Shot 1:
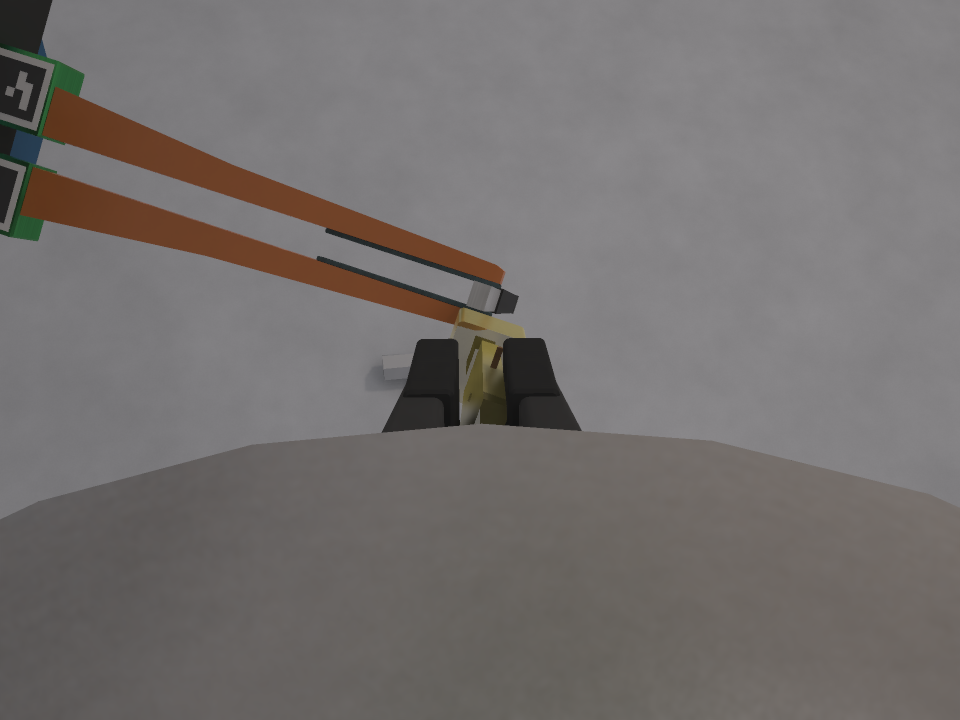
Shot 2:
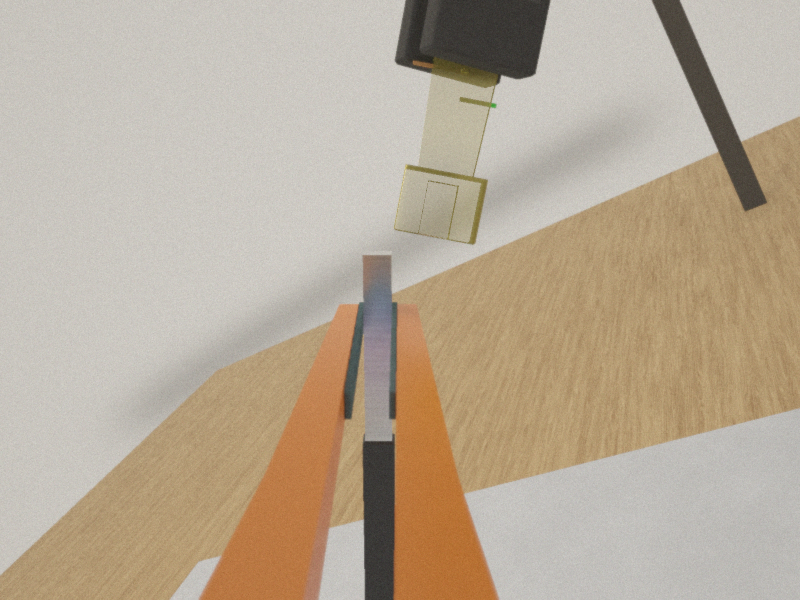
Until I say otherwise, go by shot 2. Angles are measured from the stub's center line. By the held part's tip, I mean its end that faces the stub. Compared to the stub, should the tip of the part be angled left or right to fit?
Right.
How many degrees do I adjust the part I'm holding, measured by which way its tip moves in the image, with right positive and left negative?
11°
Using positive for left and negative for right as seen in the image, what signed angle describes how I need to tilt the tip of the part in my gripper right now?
-11°
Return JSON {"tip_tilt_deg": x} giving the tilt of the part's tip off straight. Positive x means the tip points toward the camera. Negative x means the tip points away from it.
{"tip_tilt_deg": 8}
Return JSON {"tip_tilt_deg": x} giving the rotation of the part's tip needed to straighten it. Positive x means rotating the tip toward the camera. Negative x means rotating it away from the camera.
{"tip_tilt_deg": -8}
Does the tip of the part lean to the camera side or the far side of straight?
It leans to the camera side, by 8°.
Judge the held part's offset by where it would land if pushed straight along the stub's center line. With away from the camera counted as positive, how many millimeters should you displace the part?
-4 mm
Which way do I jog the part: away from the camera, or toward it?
toward
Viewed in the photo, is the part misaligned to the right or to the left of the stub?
Right
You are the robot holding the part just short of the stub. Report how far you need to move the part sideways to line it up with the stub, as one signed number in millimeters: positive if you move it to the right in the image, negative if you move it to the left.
-10 mm
